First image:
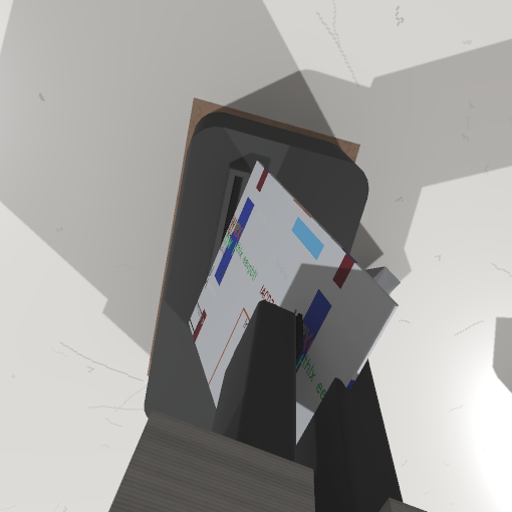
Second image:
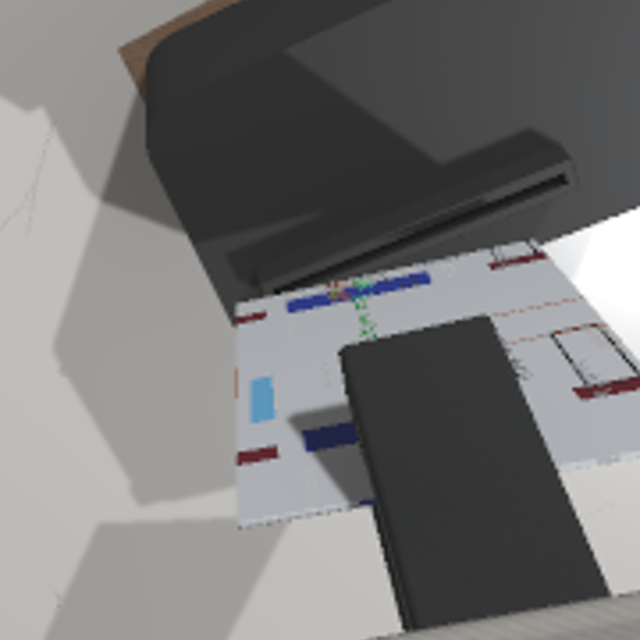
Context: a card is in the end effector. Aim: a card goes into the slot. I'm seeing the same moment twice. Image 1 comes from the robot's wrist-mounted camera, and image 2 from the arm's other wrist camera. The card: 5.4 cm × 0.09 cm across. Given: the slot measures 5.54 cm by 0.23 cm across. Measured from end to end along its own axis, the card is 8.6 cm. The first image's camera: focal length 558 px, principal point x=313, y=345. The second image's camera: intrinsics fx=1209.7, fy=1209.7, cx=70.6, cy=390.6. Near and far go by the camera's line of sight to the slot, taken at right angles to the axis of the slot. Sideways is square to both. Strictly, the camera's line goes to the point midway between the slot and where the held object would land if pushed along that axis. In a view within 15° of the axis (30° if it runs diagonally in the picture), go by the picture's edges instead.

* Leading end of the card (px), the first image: x=222, y=246
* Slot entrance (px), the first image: x=220, y=264
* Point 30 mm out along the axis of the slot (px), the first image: x=218, y=304
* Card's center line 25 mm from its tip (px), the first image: x=241, y=283
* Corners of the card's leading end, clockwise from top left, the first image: x=254, y=165, x=257, y=166, x=192, y=319, x=190, y=318
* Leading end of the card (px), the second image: x=381, y=274
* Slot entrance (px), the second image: x=414, y=239
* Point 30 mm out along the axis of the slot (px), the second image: x=449, y=323
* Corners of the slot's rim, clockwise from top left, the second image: x=272, y=290, x=563, y=173, x=566, y=184, x=276, y=299
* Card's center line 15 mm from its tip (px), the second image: x=391, y=299
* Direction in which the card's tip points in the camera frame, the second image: [0.12, -0.38, 0.92]
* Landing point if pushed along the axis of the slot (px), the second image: x=376, y=259
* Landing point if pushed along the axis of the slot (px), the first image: x=222, y=240

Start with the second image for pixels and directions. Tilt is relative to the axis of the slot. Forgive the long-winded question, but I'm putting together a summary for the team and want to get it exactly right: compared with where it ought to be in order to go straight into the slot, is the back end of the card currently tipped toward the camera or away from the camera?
Toward

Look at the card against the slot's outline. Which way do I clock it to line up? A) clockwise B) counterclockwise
B

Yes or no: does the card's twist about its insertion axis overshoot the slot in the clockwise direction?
Yes

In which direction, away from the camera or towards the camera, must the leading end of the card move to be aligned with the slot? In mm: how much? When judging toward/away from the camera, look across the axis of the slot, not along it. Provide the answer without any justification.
1.1 mm towards

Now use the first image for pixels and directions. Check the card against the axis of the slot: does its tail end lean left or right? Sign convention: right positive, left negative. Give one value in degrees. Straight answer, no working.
12

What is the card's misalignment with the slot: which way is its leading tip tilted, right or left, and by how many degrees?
Left, 12 degrees
